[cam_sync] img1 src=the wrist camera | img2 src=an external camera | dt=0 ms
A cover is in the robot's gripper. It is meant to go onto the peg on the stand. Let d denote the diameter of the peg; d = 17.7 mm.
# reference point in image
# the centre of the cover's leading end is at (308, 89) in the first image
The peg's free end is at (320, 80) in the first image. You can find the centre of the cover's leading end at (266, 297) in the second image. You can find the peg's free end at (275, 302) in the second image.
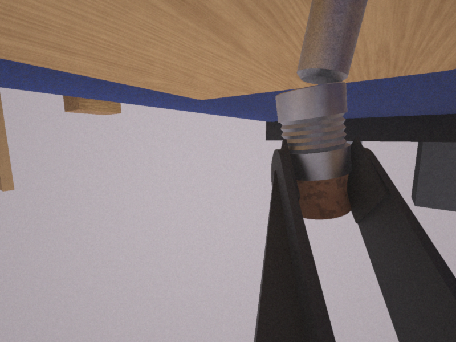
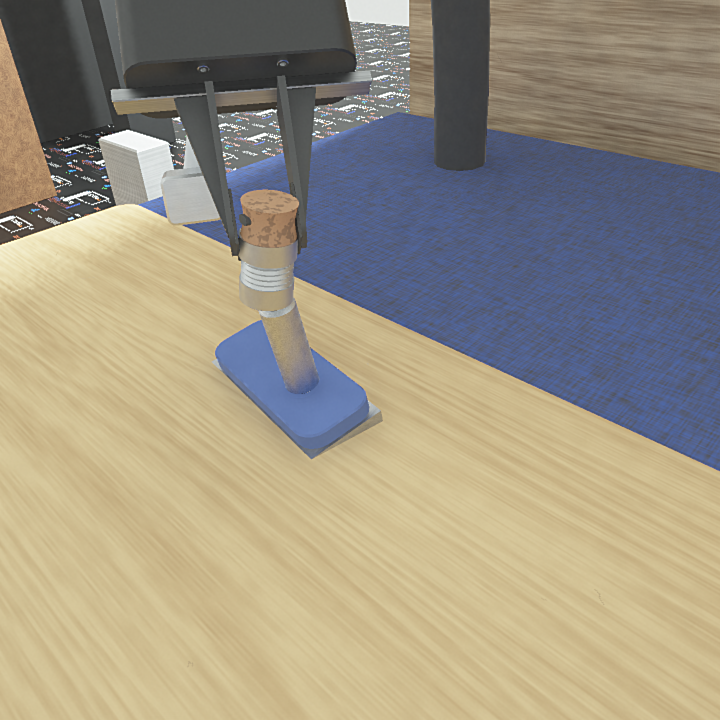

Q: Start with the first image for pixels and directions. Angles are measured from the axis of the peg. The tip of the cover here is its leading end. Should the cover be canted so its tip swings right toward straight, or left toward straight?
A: Right
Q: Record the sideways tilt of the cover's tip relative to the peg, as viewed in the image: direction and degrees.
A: Left, 17°
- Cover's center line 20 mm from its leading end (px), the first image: (313, 143)
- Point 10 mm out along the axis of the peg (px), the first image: (313, 108)
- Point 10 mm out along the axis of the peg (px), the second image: (270, 284)
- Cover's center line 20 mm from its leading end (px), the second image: (267, 258)
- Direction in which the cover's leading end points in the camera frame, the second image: [-0.11, 0.80, 0.59]
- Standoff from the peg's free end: 3.8 mm
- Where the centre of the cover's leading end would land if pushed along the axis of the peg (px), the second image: (268, 303)
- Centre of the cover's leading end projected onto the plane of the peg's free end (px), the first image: (311, 79)
